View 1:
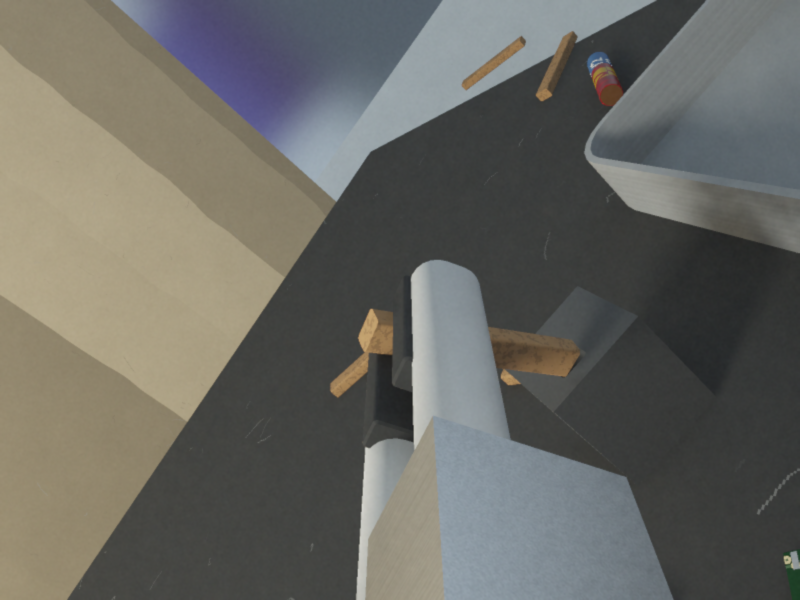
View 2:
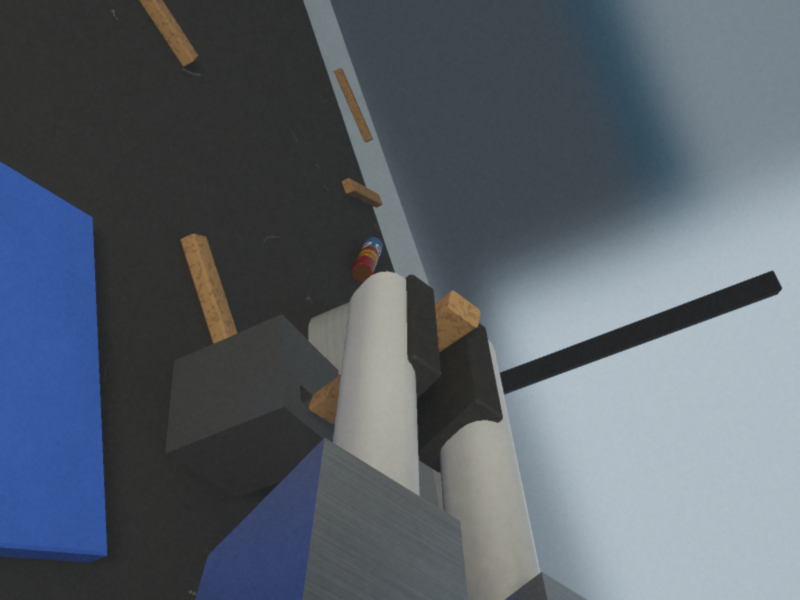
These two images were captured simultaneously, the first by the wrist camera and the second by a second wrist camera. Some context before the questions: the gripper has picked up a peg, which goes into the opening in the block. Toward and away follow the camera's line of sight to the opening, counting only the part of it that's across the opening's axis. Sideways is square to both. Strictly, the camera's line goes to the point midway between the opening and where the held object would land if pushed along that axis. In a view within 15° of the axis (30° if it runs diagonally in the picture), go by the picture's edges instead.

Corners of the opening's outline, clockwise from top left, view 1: (575, 345), (587, 353), (564, 378), (553, 370)
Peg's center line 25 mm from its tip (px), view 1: (481, 345)
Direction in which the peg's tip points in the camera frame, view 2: [-0.60, 0.48, 0.64]
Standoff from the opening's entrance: 4 mm
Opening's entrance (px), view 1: (570, 362)

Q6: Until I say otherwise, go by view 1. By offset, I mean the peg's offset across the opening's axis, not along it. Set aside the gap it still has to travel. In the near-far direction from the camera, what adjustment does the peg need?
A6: Move it farther from the camera.

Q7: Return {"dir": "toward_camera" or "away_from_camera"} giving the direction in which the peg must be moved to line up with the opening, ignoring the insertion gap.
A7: {"dir": "away_from_camera"}
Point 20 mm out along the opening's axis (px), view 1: (518, 313)
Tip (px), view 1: (567, 358)
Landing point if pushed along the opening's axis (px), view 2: (309, 414)

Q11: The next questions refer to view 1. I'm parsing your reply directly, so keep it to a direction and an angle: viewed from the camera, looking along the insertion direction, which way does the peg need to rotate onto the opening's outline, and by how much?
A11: counterclockwise 16°

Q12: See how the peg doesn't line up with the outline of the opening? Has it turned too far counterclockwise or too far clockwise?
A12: clockwise
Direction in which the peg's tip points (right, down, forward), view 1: [0.88, 0.14, 0.46]
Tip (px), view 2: (324, 408)
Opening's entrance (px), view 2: (308, 400)
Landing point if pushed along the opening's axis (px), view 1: (578, 368)
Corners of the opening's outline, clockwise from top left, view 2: (299, 383), (316, 398), (317, 417), (300, 402)

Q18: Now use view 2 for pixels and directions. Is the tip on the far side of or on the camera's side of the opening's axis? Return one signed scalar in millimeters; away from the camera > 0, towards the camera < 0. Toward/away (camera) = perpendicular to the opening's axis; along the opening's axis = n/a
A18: -3

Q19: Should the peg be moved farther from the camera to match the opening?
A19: Yes
